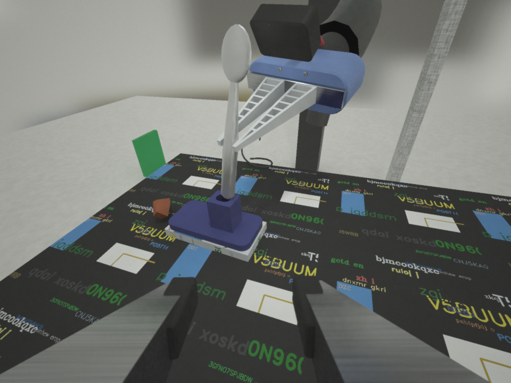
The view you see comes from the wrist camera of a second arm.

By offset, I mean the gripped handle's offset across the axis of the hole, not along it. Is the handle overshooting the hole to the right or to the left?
right

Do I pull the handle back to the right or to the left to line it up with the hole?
left

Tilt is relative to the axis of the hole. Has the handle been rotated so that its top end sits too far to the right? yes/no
yes
